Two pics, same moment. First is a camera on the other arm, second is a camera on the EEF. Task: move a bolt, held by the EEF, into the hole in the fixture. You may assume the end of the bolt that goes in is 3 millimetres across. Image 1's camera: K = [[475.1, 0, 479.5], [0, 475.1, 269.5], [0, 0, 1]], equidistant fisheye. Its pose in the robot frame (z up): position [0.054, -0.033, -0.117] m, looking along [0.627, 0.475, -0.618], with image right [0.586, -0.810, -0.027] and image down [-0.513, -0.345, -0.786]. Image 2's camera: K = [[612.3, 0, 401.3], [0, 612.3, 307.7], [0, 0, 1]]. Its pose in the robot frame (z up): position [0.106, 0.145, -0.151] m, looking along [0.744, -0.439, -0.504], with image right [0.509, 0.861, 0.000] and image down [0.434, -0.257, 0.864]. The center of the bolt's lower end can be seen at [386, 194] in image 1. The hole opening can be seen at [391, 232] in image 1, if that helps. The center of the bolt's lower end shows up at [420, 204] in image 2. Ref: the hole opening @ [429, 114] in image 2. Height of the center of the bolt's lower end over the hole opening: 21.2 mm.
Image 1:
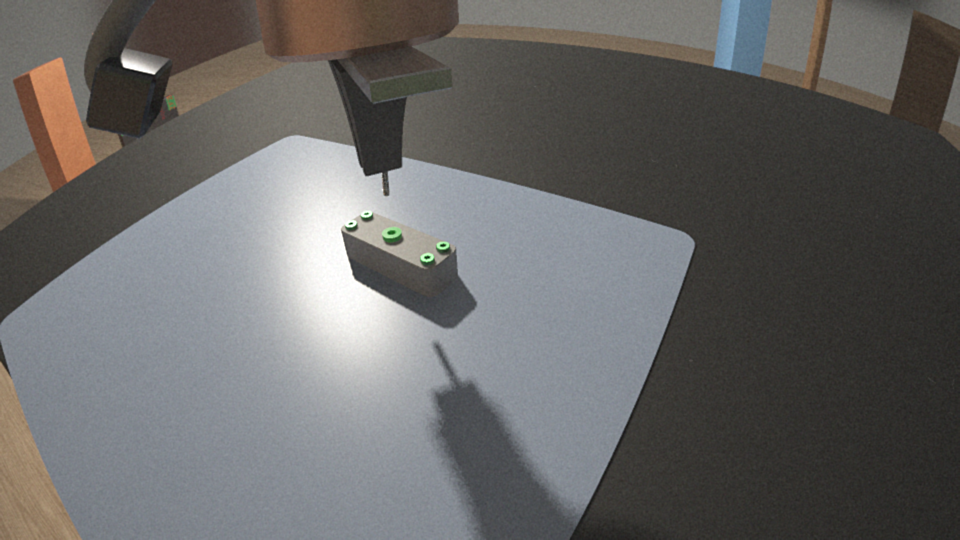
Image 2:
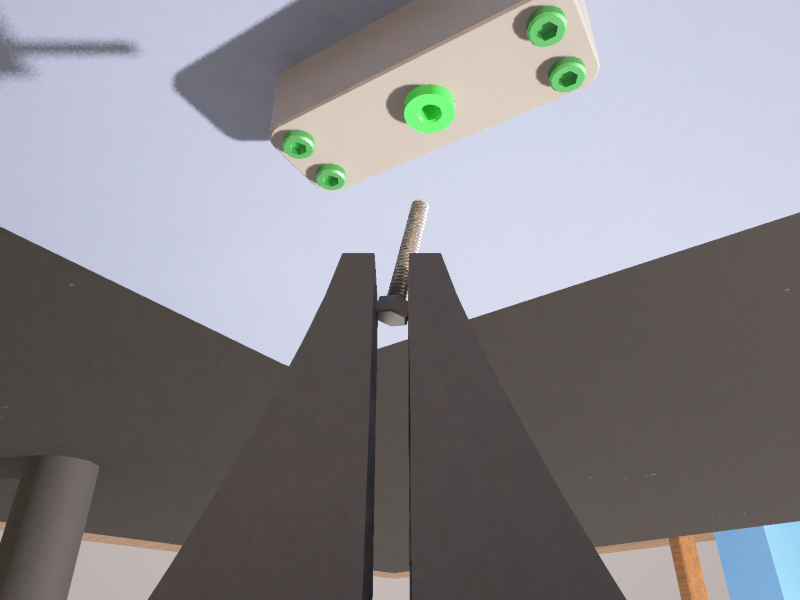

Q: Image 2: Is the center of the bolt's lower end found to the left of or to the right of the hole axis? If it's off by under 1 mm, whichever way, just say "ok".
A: left
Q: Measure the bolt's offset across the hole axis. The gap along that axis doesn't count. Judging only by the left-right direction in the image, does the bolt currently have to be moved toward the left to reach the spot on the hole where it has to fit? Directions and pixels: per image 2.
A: No
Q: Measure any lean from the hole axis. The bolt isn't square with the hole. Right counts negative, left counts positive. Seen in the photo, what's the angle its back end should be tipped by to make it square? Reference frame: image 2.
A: -12°
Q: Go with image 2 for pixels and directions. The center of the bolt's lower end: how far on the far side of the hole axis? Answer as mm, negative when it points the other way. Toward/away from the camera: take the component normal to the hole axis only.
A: -0.2
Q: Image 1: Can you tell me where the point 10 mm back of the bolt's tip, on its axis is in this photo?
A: [384, 176]
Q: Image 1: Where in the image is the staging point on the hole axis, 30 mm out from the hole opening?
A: [382, 174]
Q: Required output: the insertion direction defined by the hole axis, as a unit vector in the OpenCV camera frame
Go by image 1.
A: [0.03, 0.79, 0.62]
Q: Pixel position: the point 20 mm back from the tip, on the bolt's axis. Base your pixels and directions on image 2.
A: [393, 308]
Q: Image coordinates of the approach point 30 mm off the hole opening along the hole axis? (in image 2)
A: [433, 248]
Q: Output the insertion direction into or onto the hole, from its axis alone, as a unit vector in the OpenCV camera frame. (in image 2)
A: [0.00, -0.86, 0.50]
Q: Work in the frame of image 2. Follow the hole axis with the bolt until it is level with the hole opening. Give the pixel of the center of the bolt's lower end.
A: [418, 113]
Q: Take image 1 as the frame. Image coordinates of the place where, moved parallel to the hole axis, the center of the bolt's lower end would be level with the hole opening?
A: [392, 234]
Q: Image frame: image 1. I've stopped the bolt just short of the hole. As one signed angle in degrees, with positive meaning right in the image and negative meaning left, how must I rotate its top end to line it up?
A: -3°
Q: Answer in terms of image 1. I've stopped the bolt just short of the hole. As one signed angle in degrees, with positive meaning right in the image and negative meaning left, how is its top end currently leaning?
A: 3°
